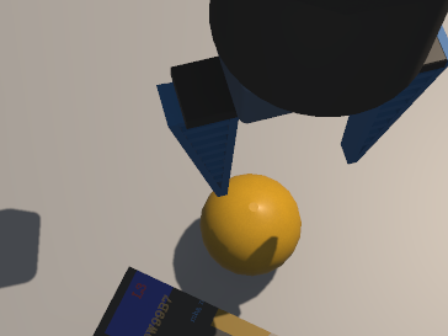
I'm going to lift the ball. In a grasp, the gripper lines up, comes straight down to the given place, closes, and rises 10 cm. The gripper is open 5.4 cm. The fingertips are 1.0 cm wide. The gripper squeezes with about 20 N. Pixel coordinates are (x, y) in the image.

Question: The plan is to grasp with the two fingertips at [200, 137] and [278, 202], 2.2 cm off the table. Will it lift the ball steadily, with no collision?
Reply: No
